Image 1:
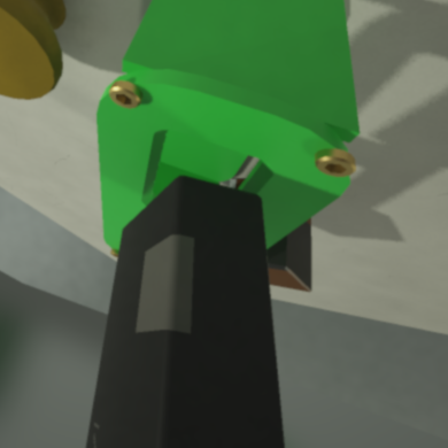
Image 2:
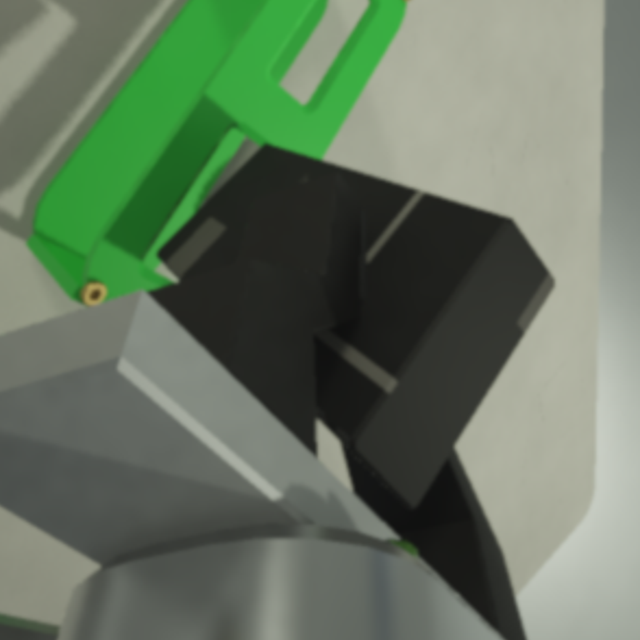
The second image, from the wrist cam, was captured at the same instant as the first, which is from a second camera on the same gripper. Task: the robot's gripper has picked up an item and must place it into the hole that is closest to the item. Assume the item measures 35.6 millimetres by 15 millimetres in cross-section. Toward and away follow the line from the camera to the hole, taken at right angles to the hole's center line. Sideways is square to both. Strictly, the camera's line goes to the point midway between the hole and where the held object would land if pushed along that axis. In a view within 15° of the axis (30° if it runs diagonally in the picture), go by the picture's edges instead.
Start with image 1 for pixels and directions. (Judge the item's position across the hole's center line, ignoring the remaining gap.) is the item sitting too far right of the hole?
no
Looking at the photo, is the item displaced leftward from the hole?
Yes
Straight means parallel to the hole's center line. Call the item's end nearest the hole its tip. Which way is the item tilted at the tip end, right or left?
Left
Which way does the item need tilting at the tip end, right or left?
Right
